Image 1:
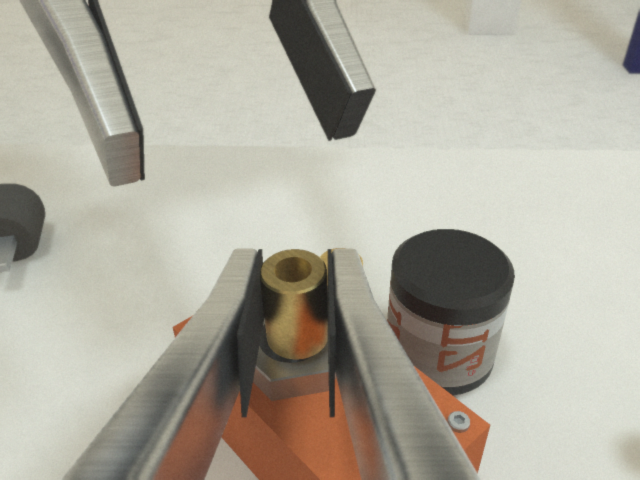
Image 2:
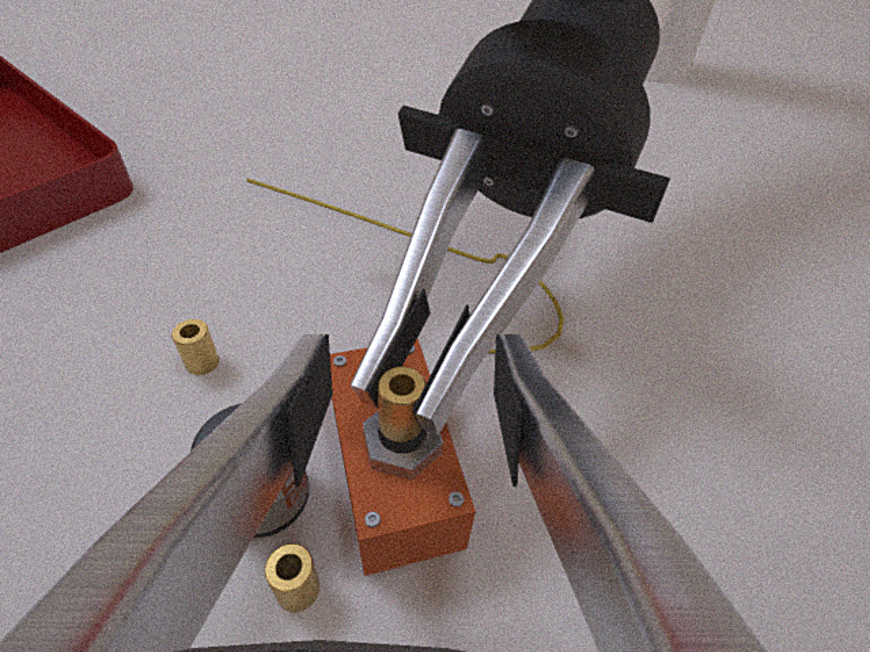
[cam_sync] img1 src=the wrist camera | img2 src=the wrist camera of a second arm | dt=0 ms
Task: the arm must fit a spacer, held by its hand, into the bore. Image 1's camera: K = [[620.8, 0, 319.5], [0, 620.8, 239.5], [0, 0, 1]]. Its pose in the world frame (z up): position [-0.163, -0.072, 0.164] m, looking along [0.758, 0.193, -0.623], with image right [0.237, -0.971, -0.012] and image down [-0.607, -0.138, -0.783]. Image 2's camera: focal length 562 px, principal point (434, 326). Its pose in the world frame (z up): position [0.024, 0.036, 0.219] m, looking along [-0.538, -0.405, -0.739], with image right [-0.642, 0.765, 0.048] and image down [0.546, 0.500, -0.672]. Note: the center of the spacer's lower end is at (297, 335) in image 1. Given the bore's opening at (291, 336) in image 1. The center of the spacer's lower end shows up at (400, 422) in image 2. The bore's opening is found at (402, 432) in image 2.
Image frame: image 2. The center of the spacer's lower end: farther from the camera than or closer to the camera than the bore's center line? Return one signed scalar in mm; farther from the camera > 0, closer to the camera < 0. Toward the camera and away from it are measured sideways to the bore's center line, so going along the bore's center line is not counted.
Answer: 2
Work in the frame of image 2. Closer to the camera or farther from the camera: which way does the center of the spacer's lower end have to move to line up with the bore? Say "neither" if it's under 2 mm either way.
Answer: closer
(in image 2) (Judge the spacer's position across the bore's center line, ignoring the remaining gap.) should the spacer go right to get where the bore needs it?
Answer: yes
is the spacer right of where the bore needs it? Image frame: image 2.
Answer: no
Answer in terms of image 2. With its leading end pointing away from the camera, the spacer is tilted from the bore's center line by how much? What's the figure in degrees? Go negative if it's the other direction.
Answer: 0
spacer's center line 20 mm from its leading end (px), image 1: (293, 278)
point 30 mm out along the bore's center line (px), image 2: (402, 382)
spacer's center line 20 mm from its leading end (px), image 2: (401, 390)
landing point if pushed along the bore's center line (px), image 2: (400, 426)
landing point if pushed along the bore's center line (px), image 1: (297, 342)
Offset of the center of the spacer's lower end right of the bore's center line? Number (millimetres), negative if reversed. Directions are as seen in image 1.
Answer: 2
